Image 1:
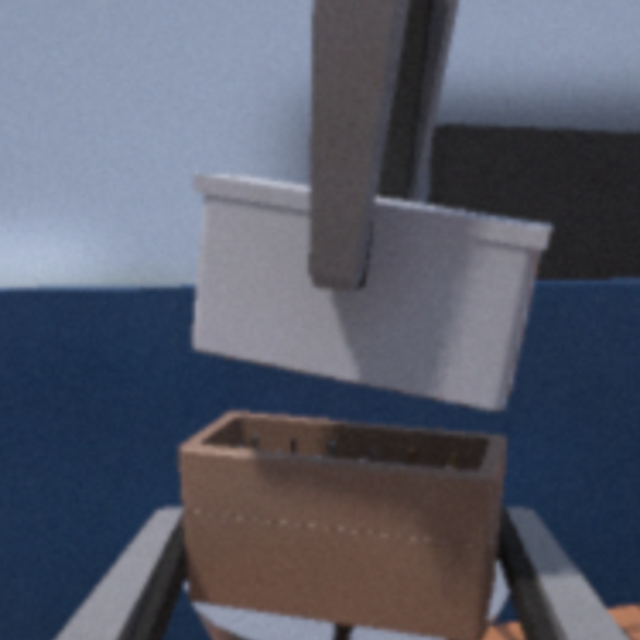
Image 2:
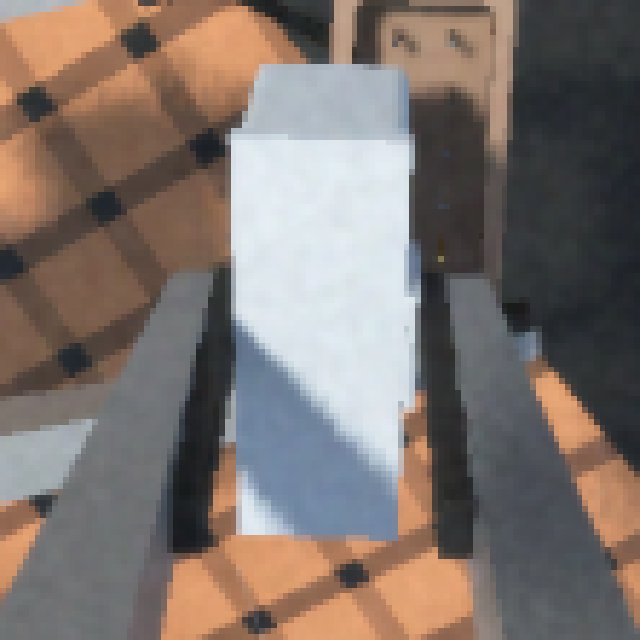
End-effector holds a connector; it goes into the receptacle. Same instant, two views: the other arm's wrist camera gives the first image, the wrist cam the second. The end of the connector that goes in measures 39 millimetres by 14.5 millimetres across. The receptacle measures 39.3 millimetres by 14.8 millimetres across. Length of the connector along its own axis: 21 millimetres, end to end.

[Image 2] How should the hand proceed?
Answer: Swing the connector's rear end 2.2° to the left and 7.0° nearer to the camera, pivoting on its leading end. Shift the connector 8.1 mm to the right and 4.1 mm nearer to the camera. Then guide it straight in.
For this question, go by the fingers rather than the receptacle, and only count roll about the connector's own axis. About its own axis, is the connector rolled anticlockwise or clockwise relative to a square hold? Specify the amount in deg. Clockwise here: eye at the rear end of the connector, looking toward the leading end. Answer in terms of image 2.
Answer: Anticlockwise, 0.2°
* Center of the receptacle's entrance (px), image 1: (346, 441)
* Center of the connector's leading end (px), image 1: (354, 368)
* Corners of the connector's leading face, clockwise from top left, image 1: (188, 349), (233, 331), (512, 386), (502, 413)
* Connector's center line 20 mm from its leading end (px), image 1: (378, 205)
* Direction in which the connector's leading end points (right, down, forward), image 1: [-0.14, 0.93, 0.34]
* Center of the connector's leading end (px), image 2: (331, 247)
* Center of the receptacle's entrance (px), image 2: (417, 184)
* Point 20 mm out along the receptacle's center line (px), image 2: (414, 245)
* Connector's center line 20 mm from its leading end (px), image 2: (319, 350)
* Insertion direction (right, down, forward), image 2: [0.07, -0.34, 0.94]
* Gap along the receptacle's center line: 12.6 mm
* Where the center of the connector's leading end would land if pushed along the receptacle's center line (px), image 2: (339, 209)
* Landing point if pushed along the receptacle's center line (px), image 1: (353, 462)
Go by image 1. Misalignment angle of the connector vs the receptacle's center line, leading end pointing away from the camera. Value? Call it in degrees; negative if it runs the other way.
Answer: 0.4
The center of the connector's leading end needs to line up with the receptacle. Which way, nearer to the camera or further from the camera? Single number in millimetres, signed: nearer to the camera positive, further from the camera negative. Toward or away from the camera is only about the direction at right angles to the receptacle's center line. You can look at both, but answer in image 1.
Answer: -9.0
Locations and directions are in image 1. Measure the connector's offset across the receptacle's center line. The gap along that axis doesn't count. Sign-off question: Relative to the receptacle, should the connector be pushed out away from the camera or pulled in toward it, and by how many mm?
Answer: Out away from the camera, 9.0 mm
